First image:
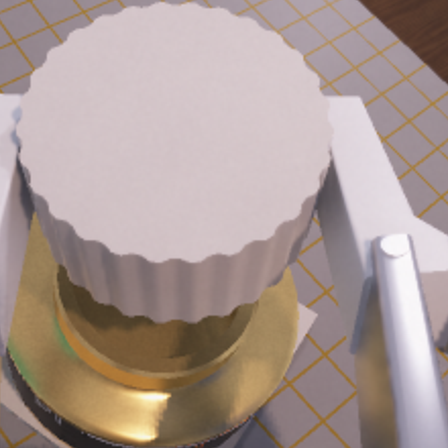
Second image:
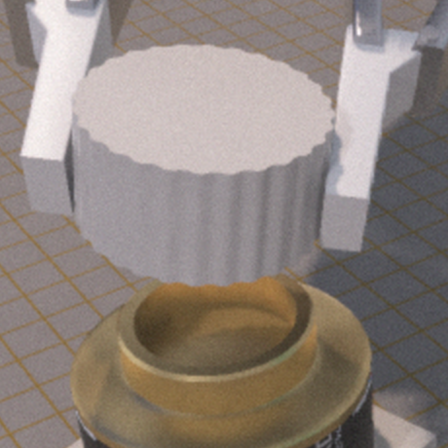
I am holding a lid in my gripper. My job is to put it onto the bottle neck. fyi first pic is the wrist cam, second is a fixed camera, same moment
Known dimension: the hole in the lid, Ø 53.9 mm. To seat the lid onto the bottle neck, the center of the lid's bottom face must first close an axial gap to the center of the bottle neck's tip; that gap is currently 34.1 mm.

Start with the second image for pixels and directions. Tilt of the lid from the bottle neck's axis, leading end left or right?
left
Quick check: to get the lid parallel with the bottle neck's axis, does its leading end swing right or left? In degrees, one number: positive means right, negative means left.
+8.1
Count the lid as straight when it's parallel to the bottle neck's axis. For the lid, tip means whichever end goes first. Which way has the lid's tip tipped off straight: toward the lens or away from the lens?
Away from the lens, by 2.0°.
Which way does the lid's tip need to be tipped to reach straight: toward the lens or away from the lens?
Toward the lens, by 2.0°.
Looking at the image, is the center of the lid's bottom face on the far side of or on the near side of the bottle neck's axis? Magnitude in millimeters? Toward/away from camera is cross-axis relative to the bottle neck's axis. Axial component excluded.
near side, 4.9 mm
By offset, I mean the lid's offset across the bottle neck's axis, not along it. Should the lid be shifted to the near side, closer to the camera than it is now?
No
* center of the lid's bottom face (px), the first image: [175, 194]
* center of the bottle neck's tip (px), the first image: [158, 277]
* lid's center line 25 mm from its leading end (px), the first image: [174, 129]
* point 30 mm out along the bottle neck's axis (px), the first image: [174, 223]
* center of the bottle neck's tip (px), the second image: [215, 315]
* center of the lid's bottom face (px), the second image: [199, 213]
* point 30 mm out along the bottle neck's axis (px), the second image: [202, 217]
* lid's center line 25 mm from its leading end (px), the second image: [203, 120]
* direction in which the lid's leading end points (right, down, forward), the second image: [-0.09, 0.75, 0.66]
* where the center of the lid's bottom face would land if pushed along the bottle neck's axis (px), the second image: [214, 326]
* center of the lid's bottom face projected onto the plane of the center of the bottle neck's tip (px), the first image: [156, 260]
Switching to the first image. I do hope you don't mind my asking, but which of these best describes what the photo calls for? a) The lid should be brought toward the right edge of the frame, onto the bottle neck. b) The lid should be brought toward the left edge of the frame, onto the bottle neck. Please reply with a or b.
a
